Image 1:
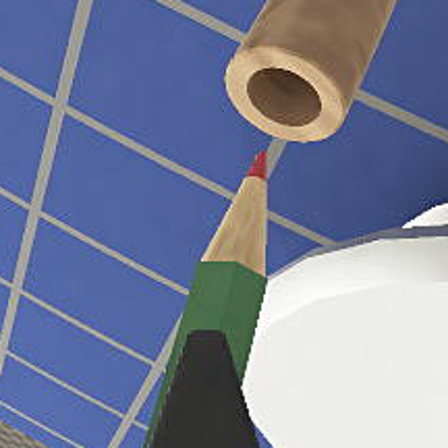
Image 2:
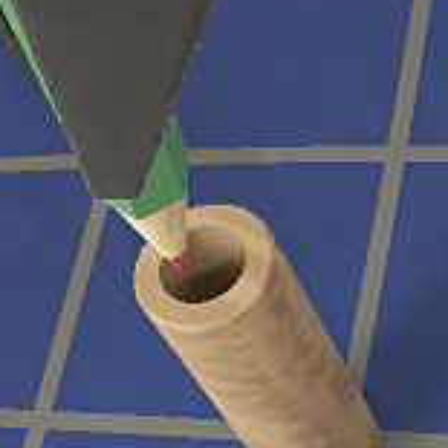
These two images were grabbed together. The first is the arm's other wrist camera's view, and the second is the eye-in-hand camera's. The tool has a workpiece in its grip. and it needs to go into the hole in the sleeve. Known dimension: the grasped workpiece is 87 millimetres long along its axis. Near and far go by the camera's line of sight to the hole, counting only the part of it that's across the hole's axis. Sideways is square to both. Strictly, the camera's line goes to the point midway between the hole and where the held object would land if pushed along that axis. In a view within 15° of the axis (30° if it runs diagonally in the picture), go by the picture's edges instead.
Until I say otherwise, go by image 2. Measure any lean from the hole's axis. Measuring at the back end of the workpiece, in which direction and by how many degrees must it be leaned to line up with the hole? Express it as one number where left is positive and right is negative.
+6.0°
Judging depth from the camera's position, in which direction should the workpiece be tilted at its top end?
Away from the camera's position
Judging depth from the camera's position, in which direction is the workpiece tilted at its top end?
Toward the camera's position
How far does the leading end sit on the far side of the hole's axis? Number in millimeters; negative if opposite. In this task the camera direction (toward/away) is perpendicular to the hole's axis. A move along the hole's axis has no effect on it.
-3.8
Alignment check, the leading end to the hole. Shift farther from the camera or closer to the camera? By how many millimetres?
3.8 mm farther
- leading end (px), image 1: [262, 153]
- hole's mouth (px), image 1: [283, 97]
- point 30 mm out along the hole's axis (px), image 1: [187, 274]
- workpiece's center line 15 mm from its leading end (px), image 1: [237, 252]
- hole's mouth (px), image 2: [202, 263]
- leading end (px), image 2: [181, 266]
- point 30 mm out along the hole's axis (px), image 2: [90, 99]
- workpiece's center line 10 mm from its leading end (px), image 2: [162, 220]
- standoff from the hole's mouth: 6.3 mm
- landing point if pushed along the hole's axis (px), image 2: [202, 296]
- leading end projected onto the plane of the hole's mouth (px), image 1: [280, 120]
